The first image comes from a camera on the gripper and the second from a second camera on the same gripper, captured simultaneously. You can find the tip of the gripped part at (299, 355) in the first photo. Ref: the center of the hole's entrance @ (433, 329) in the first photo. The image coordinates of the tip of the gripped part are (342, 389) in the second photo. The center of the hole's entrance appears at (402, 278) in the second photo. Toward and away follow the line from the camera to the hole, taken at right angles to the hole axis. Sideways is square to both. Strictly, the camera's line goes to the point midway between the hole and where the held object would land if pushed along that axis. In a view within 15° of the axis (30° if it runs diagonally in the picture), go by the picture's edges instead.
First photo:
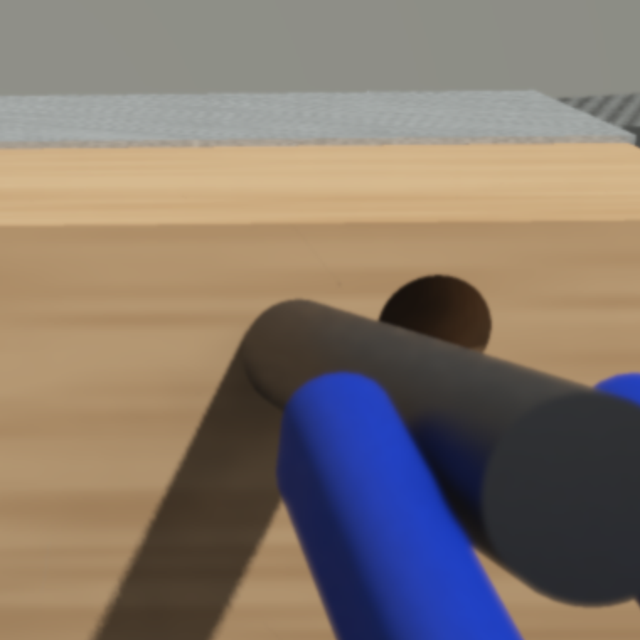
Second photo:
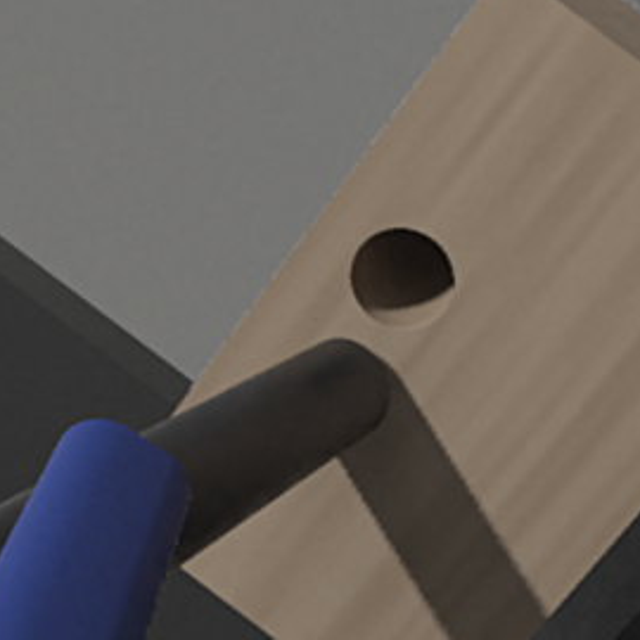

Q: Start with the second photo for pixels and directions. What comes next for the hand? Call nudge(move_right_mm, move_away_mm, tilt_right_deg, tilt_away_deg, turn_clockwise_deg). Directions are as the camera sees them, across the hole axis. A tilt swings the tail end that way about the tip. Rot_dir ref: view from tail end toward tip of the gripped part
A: nudge(0.1, -15.8, 14, 1, 0)
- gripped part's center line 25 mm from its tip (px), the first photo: (357, 384)
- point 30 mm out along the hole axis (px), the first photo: (539, 438)
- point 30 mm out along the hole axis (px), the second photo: (351, 373)
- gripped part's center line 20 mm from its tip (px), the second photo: (267, 433)
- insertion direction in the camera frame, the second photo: [0.16, -0.17, 0.97]
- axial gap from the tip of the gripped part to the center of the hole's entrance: 2 mm
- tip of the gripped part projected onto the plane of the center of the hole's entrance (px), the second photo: (345, 383)
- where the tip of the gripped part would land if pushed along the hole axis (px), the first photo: (295, 349)

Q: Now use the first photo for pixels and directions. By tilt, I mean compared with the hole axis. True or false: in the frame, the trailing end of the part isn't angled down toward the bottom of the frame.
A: True

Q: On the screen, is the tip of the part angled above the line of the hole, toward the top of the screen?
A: No
